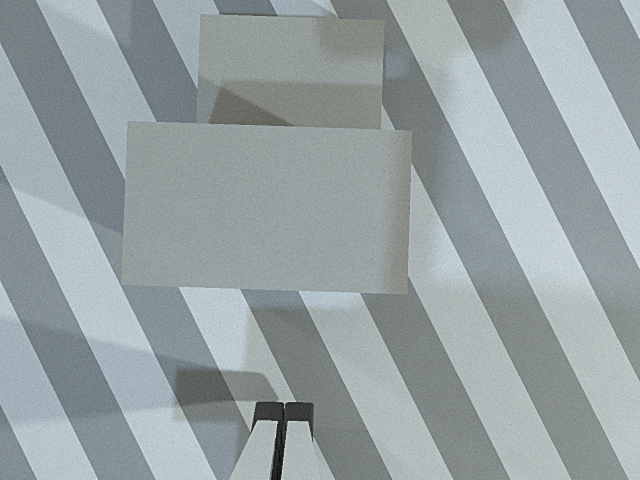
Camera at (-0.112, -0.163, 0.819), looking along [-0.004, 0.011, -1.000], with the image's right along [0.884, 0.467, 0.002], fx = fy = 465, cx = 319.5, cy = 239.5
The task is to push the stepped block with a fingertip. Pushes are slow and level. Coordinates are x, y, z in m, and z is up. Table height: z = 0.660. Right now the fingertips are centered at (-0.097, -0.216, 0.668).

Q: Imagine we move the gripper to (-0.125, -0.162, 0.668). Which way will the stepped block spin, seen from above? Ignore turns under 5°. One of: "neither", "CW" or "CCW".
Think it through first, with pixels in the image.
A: The push goes from (285, 410) to (286, 222).
In the image, it goes mostly up.
The center of mass is at (283, 184). Projected to the push's height, it's at (288, 191).
The push's line passes through the center of mass.
Pushing up, through the center of mass, slides it with almost no turn.
Answer: neither

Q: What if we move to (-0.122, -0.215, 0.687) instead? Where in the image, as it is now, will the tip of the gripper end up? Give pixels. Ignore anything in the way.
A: (202, 390)
